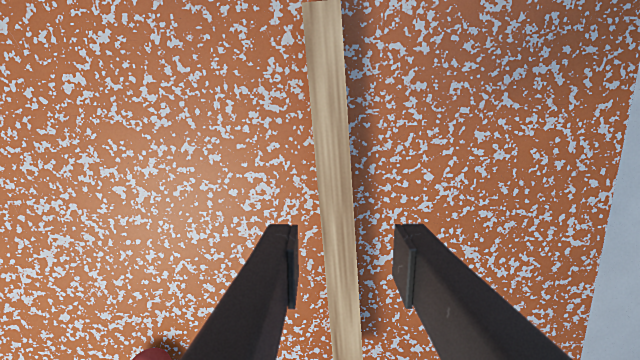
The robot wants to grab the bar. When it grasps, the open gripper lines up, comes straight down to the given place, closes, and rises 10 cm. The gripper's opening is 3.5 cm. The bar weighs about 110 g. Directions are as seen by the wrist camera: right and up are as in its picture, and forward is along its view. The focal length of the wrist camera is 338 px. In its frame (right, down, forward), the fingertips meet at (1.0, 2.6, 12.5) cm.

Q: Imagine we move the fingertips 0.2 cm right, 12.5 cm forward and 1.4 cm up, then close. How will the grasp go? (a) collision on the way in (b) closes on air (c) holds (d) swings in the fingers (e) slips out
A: c

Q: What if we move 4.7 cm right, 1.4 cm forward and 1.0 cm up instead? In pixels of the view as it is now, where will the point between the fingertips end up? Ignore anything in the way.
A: (456, 219)

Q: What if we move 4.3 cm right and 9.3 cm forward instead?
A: (401, 220)

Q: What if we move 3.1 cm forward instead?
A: (340, 236)

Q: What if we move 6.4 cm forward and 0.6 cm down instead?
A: (337, 236)
